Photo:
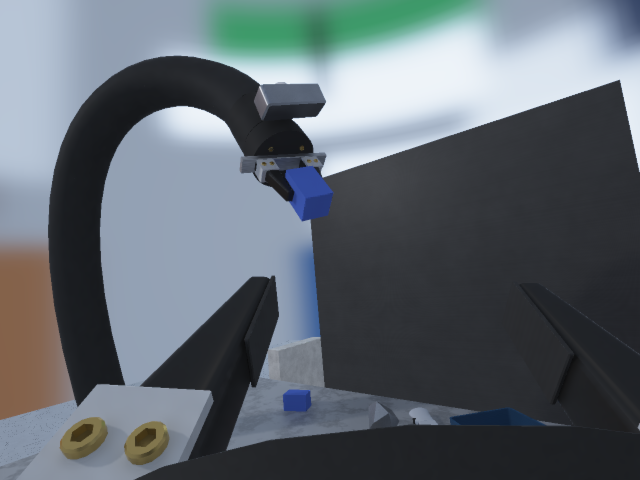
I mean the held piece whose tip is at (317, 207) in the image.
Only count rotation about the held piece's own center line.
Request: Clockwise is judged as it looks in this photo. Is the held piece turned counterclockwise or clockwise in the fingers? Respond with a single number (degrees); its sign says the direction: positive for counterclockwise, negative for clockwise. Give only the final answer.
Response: +5.4
